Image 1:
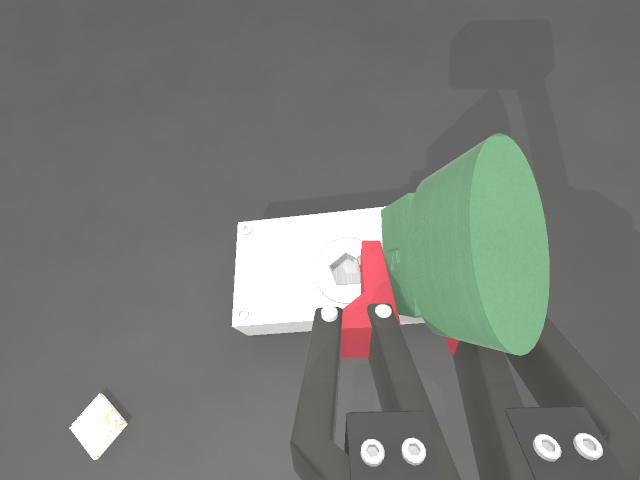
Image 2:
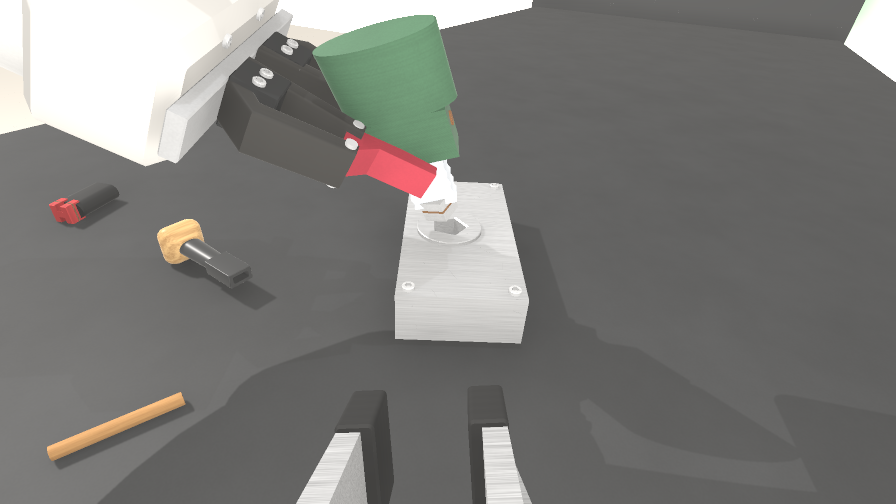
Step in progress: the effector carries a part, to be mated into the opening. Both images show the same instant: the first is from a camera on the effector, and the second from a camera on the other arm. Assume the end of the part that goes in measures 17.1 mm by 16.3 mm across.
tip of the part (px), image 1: (371, 266)
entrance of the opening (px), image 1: (347, 268)
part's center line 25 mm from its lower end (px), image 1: (391, 262)
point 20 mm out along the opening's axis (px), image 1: (344, 253)
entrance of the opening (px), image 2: (449, 225)
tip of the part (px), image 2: (440, 210)
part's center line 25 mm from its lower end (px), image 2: (426, 173)
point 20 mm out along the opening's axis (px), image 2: (451, 191)
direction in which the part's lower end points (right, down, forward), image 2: [0.25, 0.61, 0.75]
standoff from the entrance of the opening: 15 mm
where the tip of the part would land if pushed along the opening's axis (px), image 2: (439, 236)
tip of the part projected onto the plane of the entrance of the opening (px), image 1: (371, 276)

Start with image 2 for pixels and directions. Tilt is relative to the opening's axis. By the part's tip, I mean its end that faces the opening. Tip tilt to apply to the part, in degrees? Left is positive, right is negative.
+17°

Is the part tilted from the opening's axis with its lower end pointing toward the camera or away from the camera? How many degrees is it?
18 degrees away

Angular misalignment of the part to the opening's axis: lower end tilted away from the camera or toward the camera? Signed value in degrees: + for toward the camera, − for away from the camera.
-18

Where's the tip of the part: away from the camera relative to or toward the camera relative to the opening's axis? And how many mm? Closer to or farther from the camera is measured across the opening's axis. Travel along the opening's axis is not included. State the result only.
12 mm toward

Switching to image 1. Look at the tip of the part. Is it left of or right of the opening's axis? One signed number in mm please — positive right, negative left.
11

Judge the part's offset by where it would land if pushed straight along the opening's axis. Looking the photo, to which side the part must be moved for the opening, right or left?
Left
